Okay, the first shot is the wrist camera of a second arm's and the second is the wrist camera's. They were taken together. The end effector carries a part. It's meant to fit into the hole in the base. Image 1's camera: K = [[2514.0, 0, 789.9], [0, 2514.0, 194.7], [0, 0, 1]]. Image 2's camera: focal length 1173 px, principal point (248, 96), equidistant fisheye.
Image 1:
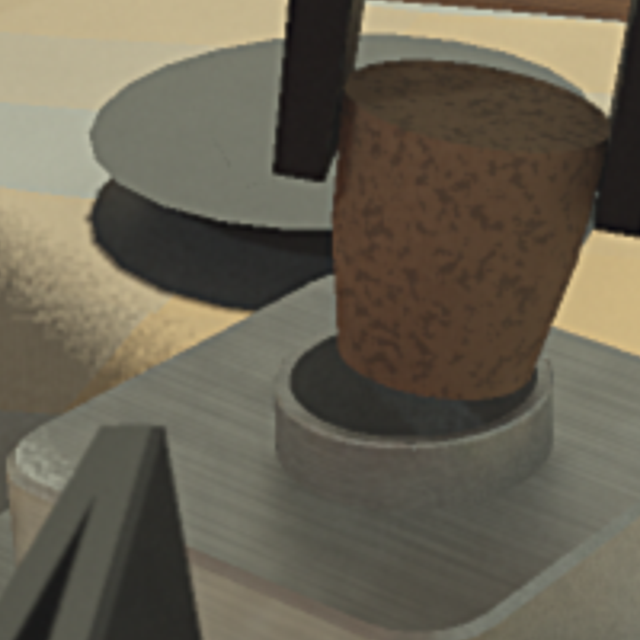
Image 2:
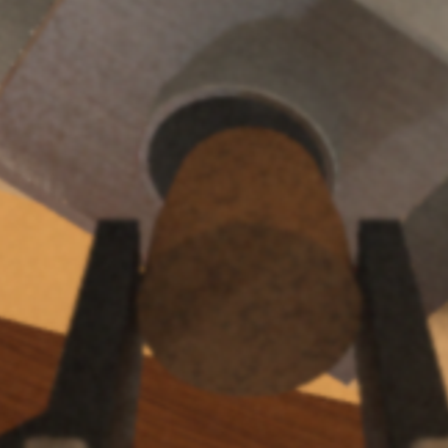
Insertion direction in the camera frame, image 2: [0.16, -0.55, 0.82]
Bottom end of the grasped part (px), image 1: (435, 356)
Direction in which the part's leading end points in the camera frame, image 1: [-0.20, 0.93, 0.32]
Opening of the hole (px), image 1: (414, 375)

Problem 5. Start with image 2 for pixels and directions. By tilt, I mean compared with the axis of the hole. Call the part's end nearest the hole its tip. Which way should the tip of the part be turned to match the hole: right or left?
Right

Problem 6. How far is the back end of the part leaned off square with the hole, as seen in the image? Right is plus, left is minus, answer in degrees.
8°
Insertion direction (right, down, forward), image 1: [-0.04, 0.91, 0.41]
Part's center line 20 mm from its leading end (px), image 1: (461, 204)
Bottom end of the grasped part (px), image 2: (248, 189)
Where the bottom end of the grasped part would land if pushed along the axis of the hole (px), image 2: (252, 178)
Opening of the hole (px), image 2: (235, 171)

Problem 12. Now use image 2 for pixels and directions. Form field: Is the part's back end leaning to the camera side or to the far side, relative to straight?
The back end leans 7° to the camera side.

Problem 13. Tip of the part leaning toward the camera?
No
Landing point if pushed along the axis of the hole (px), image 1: (436, 380)
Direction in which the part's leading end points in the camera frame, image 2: [0.00, -0.48, 0.88]
